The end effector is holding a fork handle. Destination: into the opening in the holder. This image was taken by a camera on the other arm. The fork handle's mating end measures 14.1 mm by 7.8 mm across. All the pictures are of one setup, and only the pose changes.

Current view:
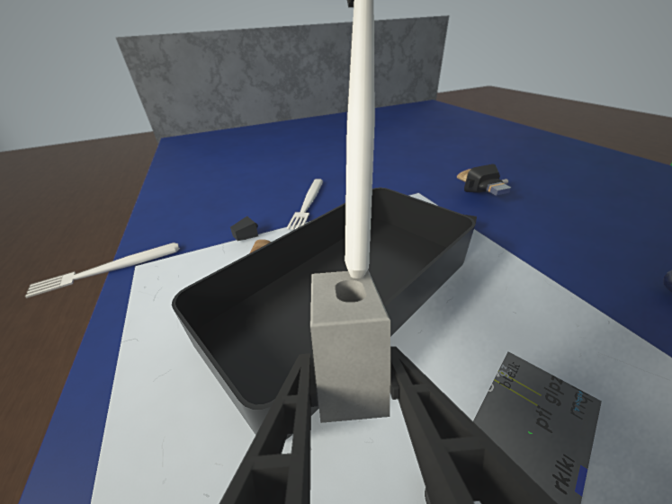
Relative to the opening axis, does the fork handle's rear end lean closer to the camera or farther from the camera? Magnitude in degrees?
farther, 4 deg
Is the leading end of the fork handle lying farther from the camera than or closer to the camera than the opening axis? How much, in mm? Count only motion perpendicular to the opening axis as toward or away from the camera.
farther, 11.8 mm

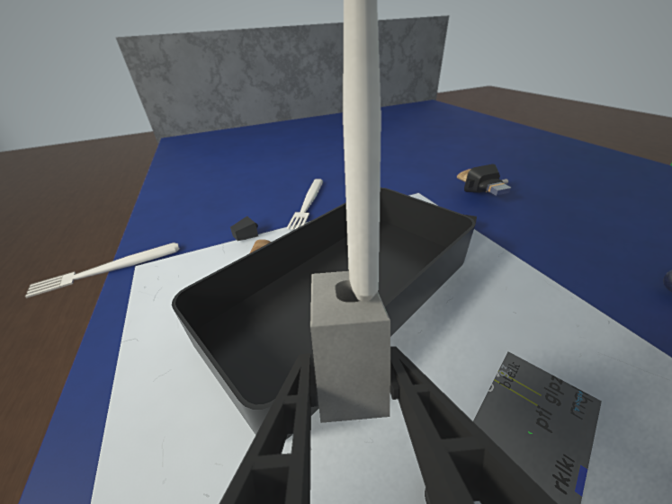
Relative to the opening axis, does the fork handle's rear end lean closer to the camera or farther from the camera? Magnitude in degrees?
closer, 7 deg
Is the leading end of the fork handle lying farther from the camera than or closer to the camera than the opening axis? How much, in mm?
closer, 3.6 mm

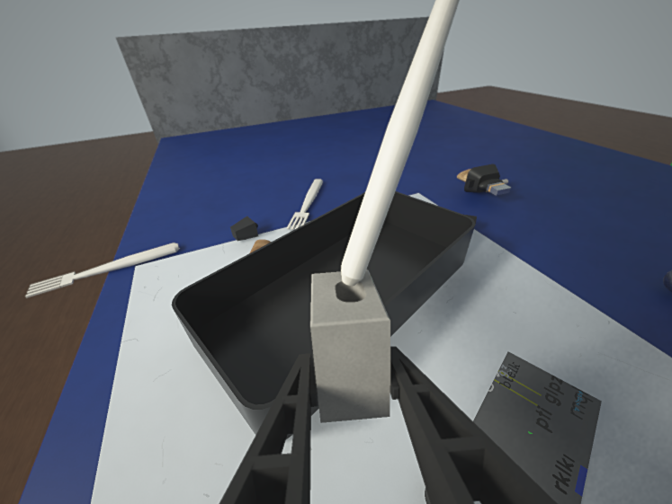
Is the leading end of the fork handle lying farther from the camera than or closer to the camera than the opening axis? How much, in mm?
farther, 5.8 mm

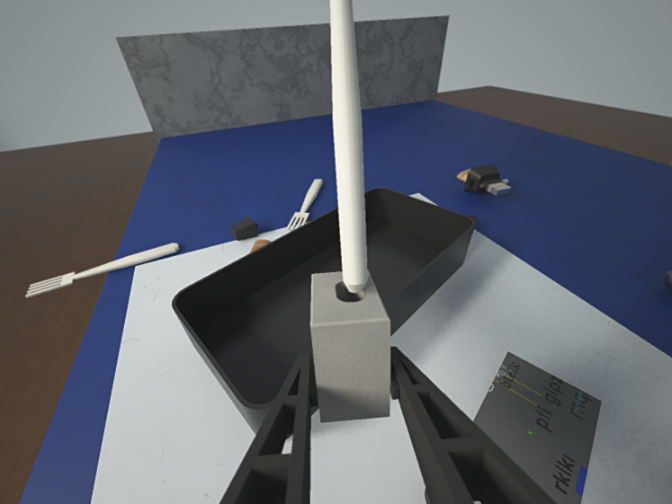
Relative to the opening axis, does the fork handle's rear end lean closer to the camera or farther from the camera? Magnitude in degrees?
farther, 3 deg
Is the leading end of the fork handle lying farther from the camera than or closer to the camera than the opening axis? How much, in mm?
farther, 1.3 mm

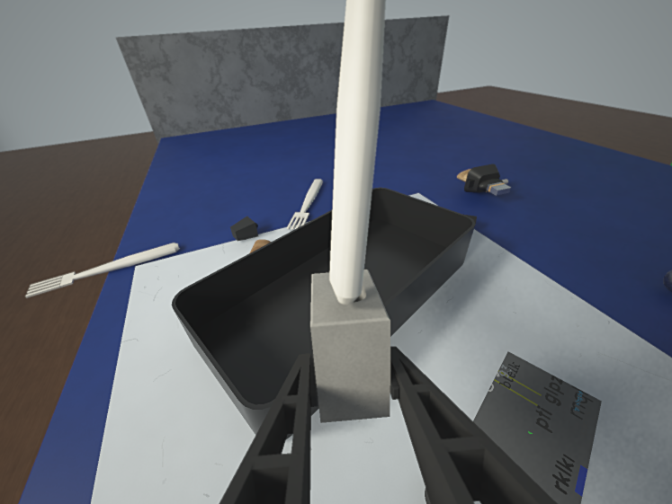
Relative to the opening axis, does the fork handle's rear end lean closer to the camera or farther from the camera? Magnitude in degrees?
closer, 5 deg
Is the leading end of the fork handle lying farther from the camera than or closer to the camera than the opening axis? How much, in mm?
closer, 9.0 mm

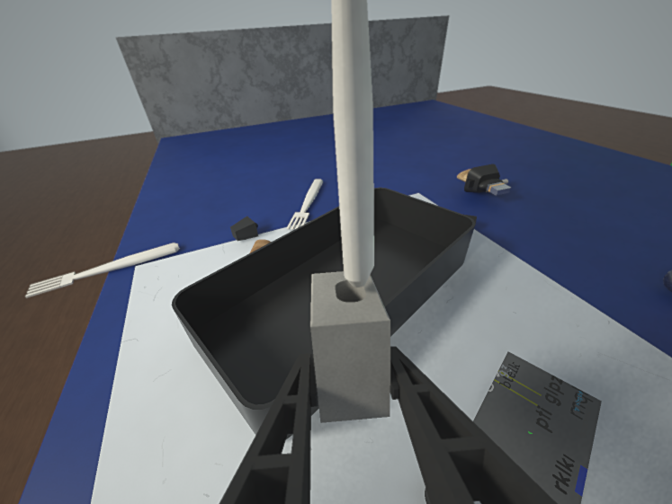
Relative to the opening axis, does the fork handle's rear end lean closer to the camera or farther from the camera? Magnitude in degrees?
closer, 8 deg
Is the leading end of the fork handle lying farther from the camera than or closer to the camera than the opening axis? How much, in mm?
farther, 0.4 mm
